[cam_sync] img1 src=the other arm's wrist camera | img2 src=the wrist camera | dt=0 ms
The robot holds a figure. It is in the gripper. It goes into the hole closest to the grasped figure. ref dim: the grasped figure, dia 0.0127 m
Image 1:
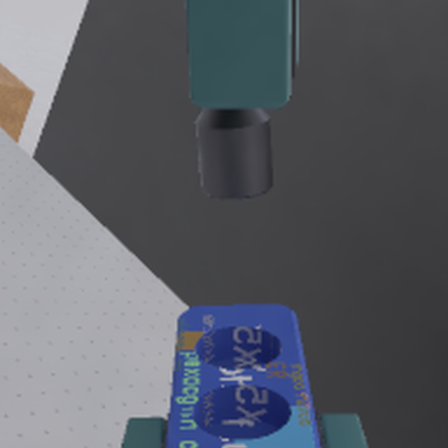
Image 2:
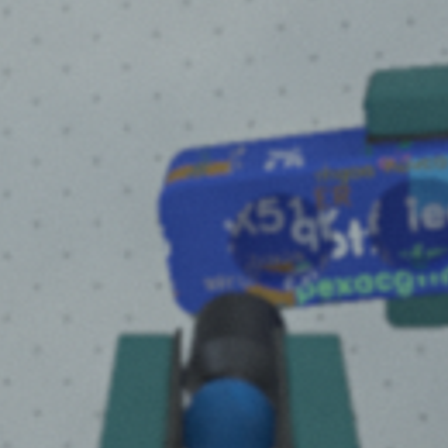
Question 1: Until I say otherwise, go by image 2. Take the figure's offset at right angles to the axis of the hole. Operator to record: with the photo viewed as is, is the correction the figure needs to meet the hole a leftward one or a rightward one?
Rightward
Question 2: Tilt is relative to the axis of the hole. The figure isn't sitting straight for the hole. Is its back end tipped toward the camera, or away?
Away
